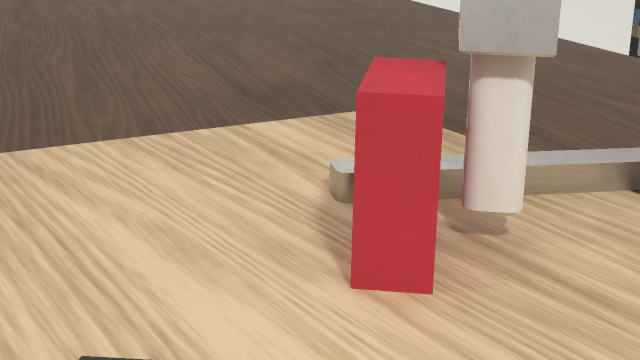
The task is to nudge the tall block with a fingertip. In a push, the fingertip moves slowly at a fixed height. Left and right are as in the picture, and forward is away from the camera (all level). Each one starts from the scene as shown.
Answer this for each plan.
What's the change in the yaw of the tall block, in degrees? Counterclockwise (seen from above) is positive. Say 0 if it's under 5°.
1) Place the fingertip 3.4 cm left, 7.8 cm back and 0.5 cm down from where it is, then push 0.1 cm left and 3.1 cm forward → 0
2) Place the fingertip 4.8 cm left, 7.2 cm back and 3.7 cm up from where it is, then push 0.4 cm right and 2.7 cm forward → 0
